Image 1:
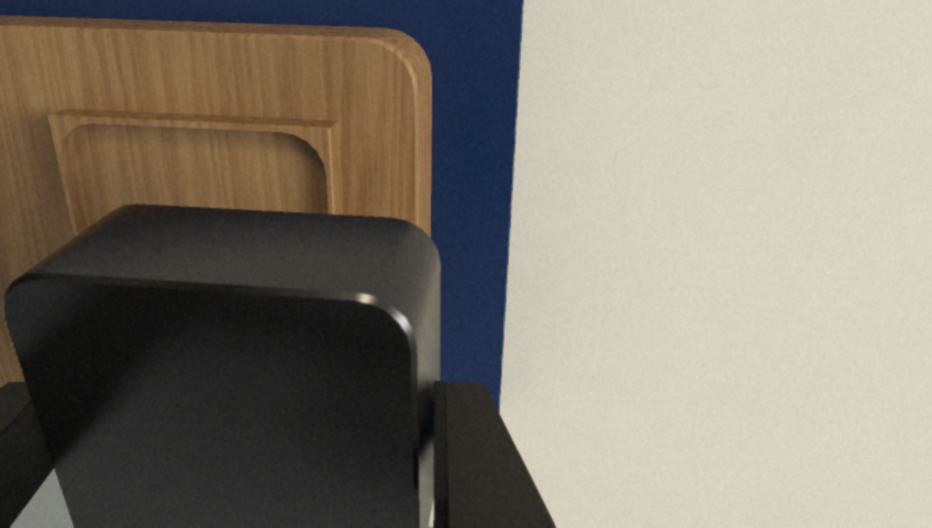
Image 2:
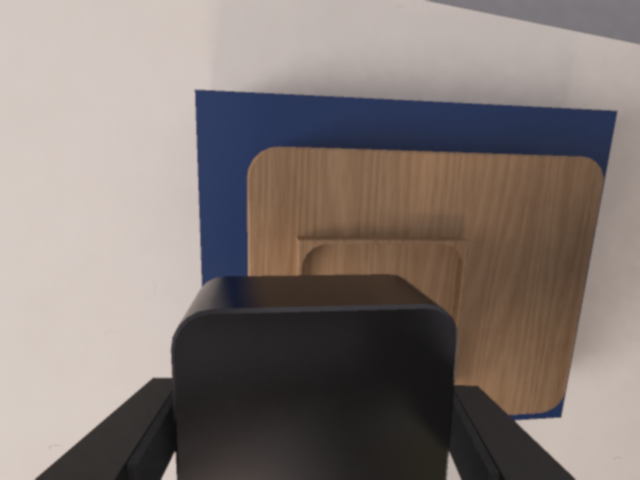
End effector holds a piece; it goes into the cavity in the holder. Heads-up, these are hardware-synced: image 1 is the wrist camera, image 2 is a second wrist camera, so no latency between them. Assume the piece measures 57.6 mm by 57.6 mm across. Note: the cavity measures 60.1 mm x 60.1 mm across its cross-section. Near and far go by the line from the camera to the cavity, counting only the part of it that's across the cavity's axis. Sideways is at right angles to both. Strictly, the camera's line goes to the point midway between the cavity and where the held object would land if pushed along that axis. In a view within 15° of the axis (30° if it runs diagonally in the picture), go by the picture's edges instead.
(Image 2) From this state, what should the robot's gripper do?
Tilt the piece's back end 3 degrees away from the camera, pivoting on its leading end. Shift the piece 2.78 cm right and 1.37 cm away from the camera. Then push it straight in.
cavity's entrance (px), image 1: (203, 257)
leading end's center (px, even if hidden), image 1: (281, 357)
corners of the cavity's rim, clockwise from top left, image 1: (53, 121), (323, 134), (337, 377), (104, 359)
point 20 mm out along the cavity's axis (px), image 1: (162, 295)
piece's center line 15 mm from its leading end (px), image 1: (251, 410)
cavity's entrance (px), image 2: (380, 322)
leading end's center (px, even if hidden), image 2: (307, 378)
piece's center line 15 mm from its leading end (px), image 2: (313, 410)
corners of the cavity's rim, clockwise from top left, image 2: (301, 244), (465, 244), (448, 390), (298, 398)
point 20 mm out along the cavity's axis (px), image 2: (397, 348)
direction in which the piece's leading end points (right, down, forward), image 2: [-0.13, -0.16, 0.98]
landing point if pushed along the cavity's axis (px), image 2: (297, 320)
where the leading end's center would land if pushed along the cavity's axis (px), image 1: (335, 271)
